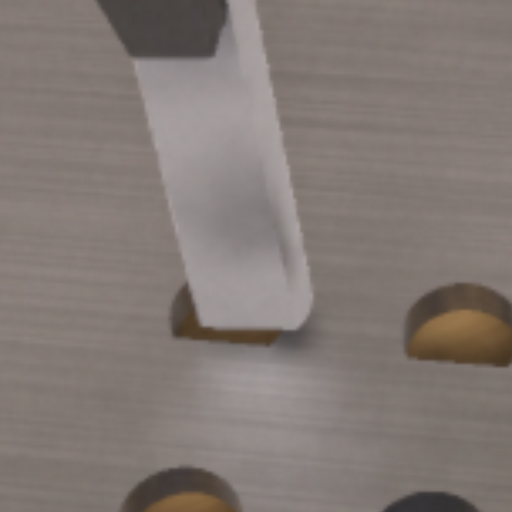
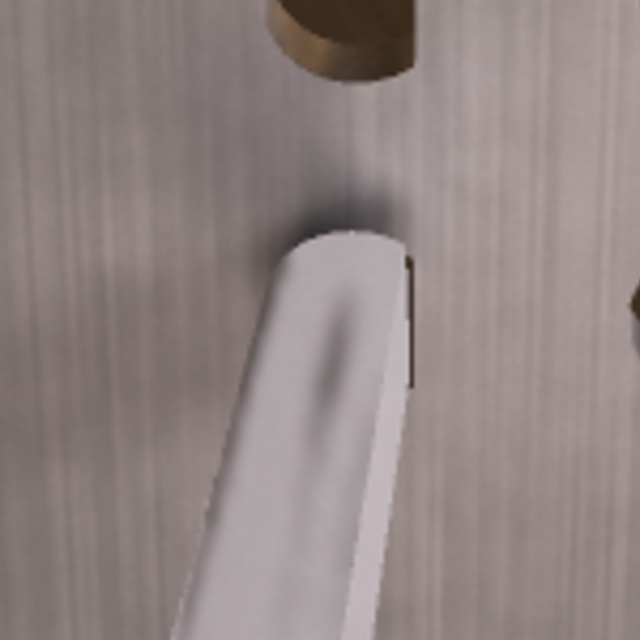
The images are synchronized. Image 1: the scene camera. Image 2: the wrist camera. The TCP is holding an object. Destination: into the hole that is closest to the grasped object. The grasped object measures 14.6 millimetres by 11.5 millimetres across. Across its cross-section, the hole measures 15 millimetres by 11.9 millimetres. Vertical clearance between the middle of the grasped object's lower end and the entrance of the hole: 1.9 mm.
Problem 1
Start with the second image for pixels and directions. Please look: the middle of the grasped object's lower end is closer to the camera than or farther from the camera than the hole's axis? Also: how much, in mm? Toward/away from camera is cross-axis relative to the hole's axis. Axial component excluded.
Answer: Closer, 3.6 mm
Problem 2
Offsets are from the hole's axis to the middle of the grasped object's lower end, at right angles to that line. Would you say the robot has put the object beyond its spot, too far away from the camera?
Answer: No
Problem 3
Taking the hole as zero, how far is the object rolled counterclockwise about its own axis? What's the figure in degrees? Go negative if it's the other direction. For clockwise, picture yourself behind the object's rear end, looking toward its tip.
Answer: 2
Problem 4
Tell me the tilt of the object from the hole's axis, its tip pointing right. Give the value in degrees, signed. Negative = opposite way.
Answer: 5
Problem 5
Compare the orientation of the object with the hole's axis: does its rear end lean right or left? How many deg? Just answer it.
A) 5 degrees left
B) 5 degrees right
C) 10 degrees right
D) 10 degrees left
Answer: A
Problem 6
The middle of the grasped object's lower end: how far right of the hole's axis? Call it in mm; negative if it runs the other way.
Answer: -0.3
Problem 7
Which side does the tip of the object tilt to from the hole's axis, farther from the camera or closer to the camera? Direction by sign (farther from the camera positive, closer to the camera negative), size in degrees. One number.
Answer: -4
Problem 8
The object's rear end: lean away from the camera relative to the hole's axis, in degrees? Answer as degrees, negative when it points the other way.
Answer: 4
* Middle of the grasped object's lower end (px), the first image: (255, 305)
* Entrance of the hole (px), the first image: (228, 312)
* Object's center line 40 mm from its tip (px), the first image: (203, 75)
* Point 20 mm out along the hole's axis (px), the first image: (209, 215)
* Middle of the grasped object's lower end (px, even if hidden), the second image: (356, 302)
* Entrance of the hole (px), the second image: (359, 326)
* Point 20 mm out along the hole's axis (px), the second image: (346, 512)
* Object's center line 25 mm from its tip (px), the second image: (305, 564)
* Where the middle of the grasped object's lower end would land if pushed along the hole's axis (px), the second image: (357, 287)
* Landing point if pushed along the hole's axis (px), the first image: (257, 314)
